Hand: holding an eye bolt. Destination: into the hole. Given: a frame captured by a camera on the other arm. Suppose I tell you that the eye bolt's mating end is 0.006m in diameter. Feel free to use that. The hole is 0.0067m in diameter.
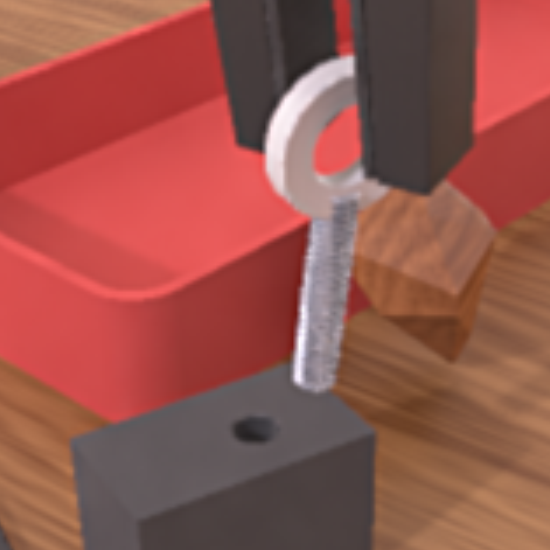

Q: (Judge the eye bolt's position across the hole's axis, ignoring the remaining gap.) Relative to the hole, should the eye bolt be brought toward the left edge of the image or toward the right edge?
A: It should be brought toward the left edge.
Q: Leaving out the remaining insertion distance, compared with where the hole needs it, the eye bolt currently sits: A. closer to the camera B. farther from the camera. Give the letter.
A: B
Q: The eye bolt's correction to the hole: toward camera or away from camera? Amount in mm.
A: Toward camera, 3.8 mm.
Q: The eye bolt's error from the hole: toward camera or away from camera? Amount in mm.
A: Away from camera, 3.8 mm.
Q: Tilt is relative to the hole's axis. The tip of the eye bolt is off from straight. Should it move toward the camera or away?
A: toward
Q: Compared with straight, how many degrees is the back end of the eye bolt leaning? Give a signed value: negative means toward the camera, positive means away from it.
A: -3°
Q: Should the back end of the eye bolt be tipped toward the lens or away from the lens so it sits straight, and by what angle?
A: Away from the lens, 3°
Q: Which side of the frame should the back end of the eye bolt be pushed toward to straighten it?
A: Left
